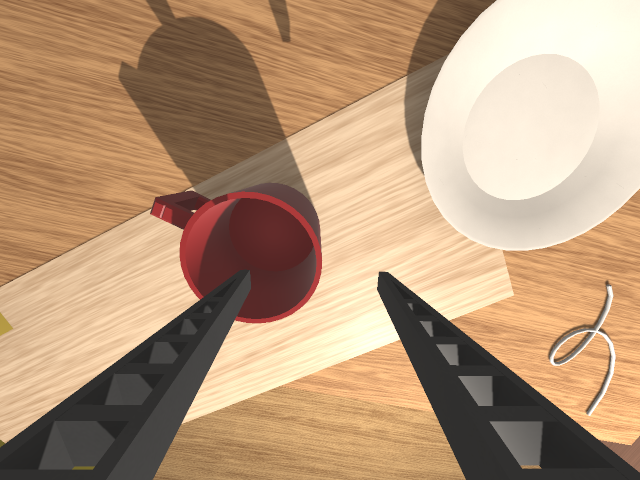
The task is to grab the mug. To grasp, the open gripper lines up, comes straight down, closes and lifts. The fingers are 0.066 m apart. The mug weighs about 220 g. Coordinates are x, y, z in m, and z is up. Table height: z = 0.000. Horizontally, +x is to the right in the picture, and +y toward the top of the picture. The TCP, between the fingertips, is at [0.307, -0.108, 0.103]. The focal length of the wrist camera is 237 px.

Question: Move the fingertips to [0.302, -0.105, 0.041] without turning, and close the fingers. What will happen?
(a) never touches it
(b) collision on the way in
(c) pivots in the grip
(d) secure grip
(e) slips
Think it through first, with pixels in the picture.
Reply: Open fingertips: [265, 237] and [352, 239]
Their height above the table: 0.041 m
Way in: clear.
The fingers overlap it by 0.038 m from their tips.
Width at the pads: 0.004 m
Once gripped, the pads press on it head-on.
Weight: about 220 g
Center of mass: [260, 237], 0.046 m horizontally from the middle of where it's gripped
The pads can hold that.
Answer: d
